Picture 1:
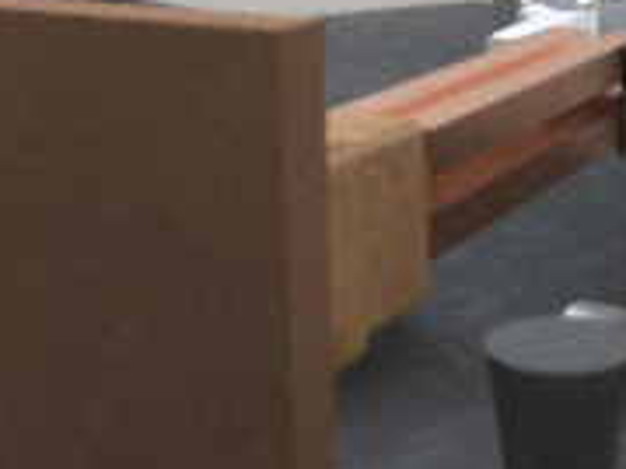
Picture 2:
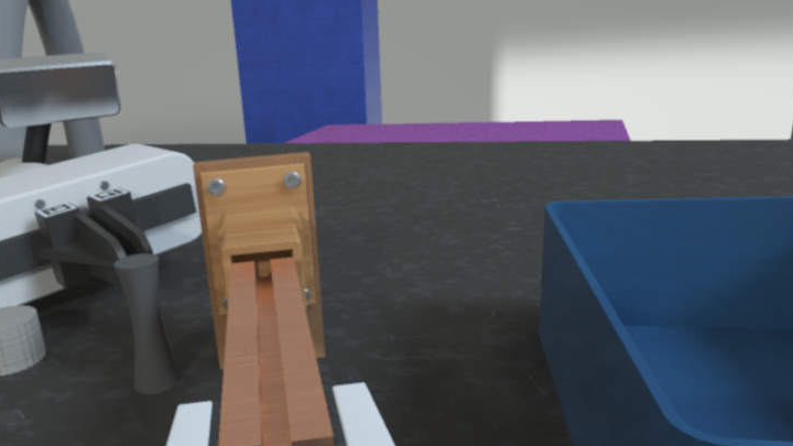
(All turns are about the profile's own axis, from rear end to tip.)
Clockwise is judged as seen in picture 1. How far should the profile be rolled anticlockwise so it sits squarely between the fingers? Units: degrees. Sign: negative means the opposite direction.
0
